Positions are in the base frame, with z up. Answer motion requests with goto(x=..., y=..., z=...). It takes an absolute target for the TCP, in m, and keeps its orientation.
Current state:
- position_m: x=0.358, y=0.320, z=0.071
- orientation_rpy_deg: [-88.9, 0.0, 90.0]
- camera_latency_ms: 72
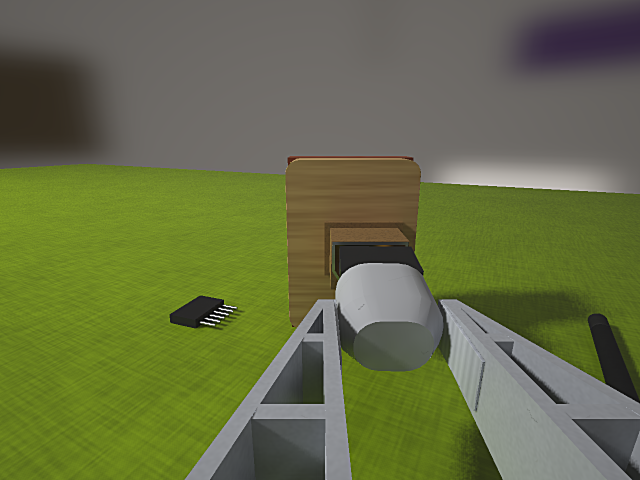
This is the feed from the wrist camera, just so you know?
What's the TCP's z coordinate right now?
0.071 m

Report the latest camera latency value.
72 ms
